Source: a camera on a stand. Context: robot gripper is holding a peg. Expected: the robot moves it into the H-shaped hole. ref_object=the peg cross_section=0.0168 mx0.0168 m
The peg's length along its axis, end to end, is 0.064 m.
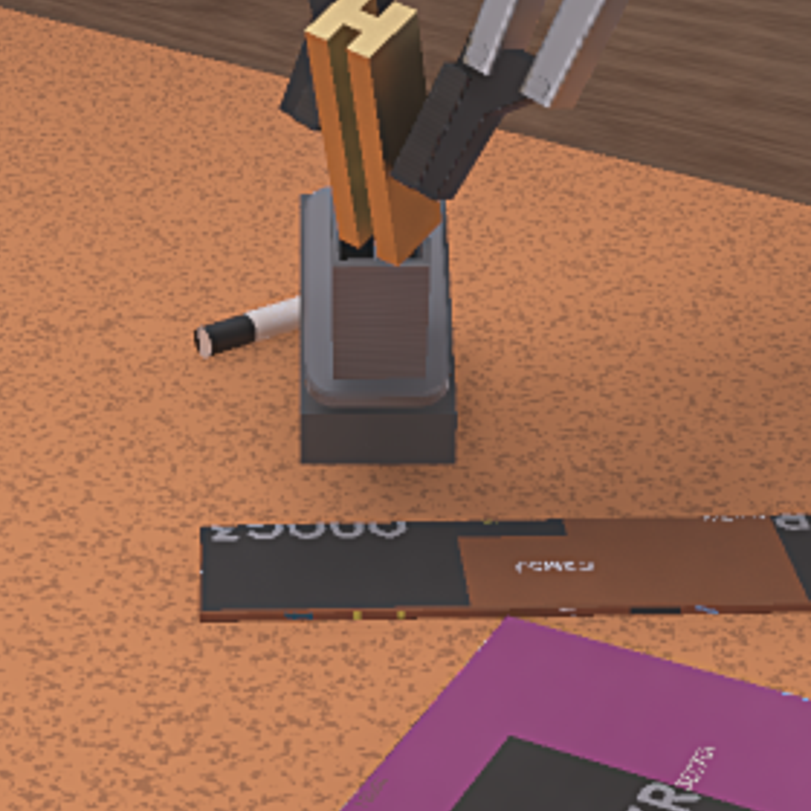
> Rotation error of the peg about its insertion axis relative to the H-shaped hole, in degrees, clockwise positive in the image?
+38
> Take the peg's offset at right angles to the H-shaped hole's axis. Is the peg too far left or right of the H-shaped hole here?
right
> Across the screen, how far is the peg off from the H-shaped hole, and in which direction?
2.5 mm to the right
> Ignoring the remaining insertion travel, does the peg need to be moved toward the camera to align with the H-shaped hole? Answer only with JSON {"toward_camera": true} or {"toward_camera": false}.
{"toward_camera": false}
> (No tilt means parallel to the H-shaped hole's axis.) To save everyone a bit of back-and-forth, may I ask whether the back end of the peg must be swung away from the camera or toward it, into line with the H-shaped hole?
Toward
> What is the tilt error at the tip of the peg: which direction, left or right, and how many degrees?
Right, 6°
